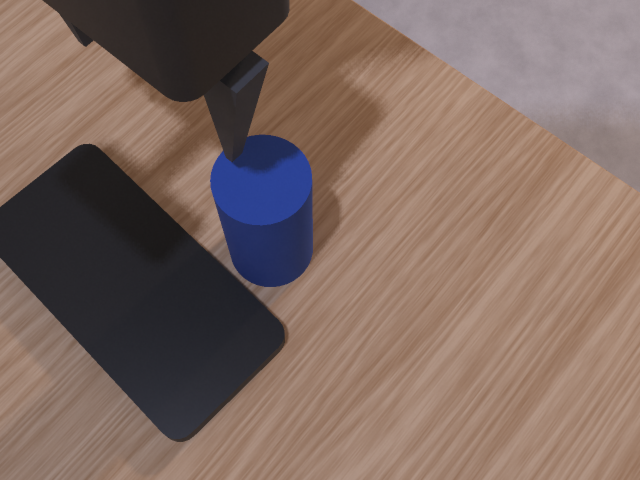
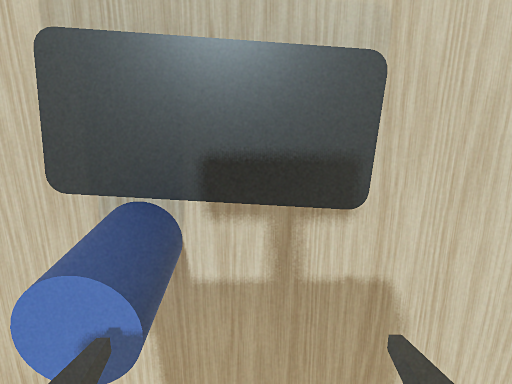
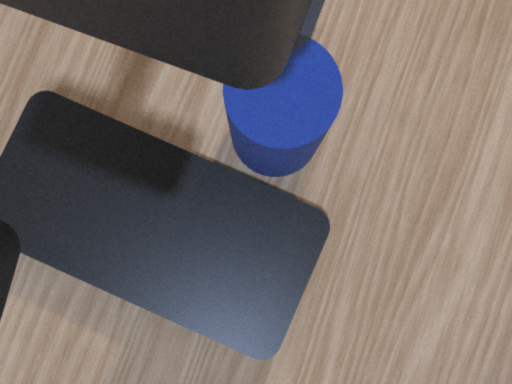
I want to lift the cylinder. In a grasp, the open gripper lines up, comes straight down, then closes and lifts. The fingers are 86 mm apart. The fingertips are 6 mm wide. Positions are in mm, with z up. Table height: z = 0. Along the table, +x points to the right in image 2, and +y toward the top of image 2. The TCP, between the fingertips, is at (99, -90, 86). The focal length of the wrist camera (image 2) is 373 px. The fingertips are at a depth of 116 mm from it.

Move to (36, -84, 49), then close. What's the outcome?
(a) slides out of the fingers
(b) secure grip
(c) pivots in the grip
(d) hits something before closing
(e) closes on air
b
